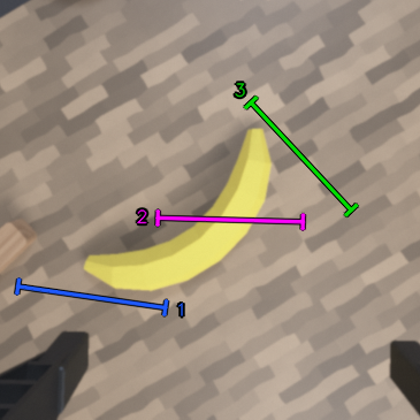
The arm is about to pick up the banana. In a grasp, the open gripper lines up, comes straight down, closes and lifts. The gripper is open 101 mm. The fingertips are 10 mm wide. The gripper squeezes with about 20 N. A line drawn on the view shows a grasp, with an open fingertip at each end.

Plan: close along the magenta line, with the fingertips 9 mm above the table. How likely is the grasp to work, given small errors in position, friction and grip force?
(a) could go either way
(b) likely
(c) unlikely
b
